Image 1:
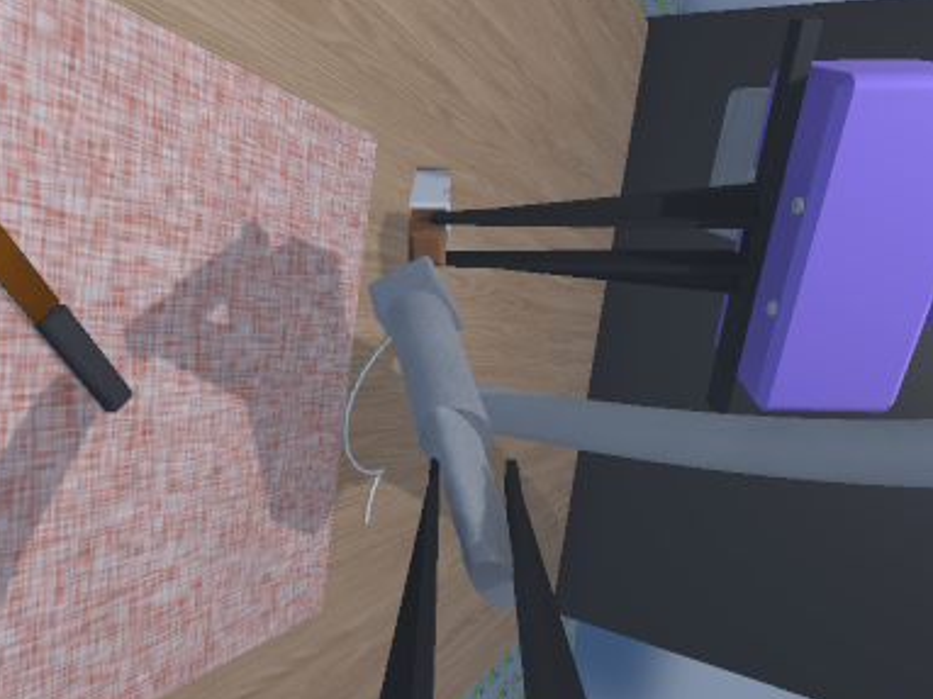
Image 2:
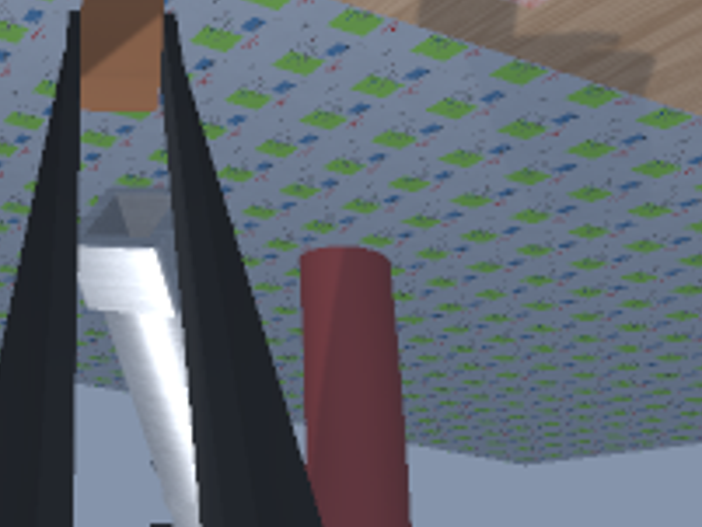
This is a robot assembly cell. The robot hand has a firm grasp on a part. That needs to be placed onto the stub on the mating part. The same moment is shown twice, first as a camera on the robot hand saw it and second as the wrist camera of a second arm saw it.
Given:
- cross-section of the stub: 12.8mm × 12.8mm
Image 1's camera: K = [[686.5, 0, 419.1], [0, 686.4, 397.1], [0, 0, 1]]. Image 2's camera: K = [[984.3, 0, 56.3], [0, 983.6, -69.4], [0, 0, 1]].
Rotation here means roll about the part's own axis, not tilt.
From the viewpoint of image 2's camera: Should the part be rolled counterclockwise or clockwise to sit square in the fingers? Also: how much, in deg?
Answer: 24° counterclockwise
